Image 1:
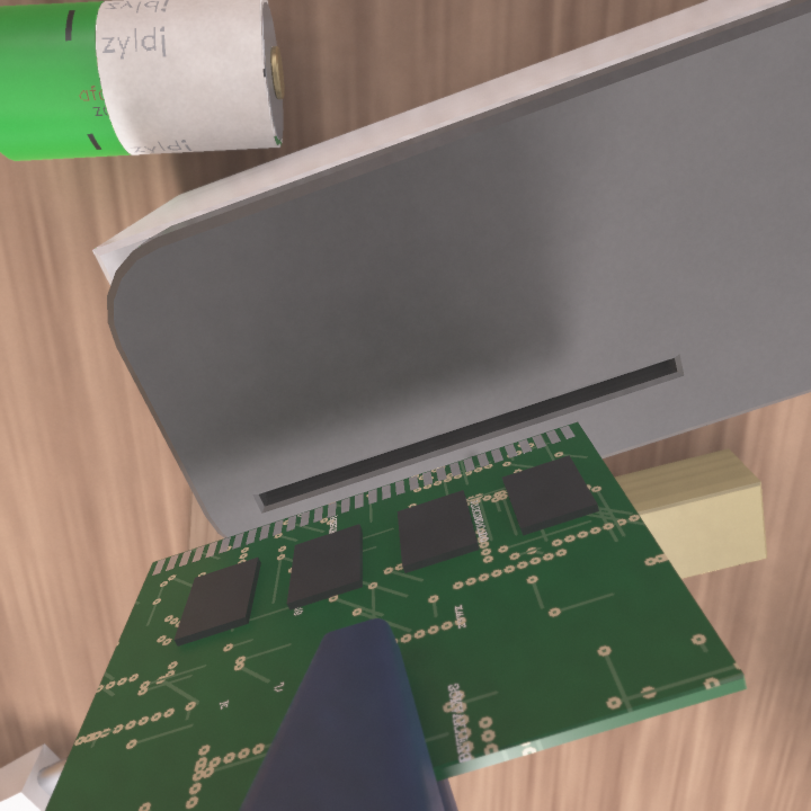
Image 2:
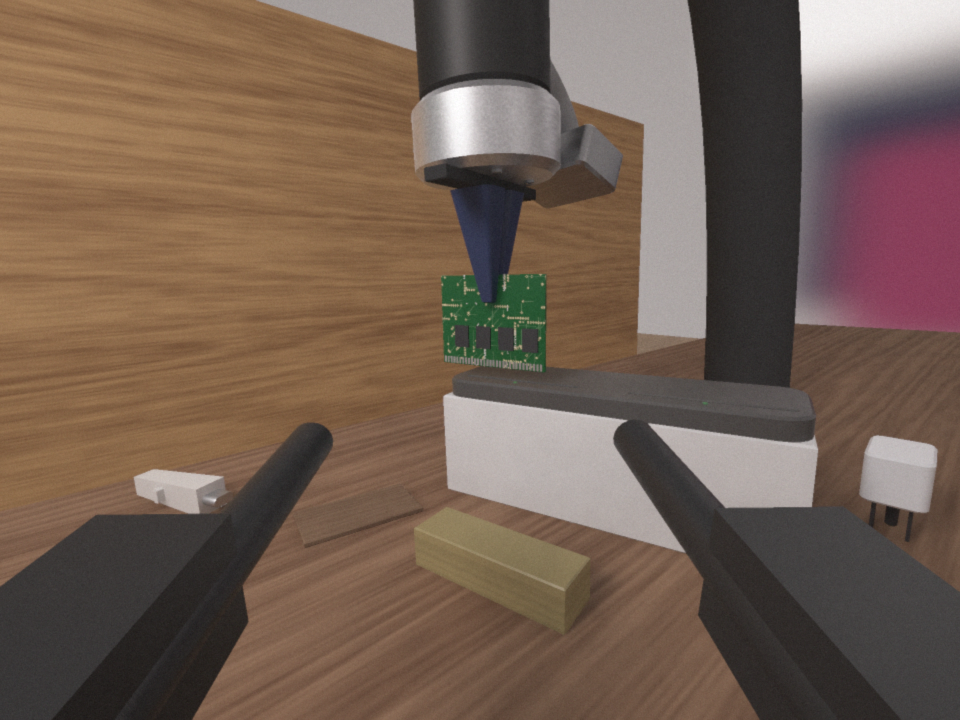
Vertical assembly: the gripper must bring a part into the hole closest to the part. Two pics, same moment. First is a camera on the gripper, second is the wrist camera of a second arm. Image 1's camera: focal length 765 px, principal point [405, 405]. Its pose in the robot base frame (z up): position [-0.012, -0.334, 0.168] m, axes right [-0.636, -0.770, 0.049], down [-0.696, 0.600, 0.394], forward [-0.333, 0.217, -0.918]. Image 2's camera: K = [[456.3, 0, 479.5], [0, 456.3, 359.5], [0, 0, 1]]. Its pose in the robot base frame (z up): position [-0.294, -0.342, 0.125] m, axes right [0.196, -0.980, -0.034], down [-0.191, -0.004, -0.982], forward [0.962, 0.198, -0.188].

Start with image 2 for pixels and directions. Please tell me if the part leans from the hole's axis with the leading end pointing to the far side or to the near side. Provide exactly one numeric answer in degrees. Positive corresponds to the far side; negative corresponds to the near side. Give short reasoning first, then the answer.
If it were straight, the part would be seen about 78° from end-on
It's seen about 78° from end-on
Its rear end leans 78 - 78 = 0°
=> 0
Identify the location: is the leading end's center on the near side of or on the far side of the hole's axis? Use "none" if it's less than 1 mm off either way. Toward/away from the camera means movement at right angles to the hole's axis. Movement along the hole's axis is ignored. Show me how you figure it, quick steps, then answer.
Image 2: leading end at [491, 366], hole at [519, 380]
Image 1: leading end at [362, 497], hole at [464, 436]
Let g be the gap along the axis, d the offset away from image 2's camera, and s the offset to the right in image 2
s ≈ -14.6 mm
In image 2 it looks 7.9 mm out along the axis: 0.97 g + 0.23 d + 0.01 s = 7.9
In image 1 it looks 4.6 mm out along the axis: 0.45 g - 0.76 d - 0.48 s = 4.6
Solving: g = 6.6 mm, d = 7.1 mm
=> Far side
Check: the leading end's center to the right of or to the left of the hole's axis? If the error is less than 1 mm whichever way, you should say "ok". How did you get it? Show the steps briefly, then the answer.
Leading end at [491, 366], hole at [519, 380]
Gap along the axis ≈ 6.5 mm
Pushed straight in, it lands at [492, 378]
Its miss has a component of 27.0 px left
Scale that way ≈ 1.85 px/mm
Offset = 27.0 / 1.85 = 14.6 mm
=> Left
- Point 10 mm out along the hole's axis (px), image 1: [473, 468]
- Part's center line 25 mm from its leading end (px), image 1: [363, 608]
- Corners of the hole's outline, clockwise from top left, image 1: [260, 495], [672, 360], [675, 374], [266, 507]
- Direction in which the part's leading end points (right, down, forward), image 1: [-0.06, -0.38, 0.92]
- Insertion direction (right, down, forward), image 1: [-0.05, -0.39, 0.92]
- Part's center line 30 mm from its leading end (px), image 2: [490, 311]
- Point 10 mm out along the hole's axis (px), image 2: [518, 362]
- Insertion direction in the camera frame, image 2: [0.03, 0.98, 0.19]
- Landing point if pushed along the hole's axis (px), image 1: [362, 475]
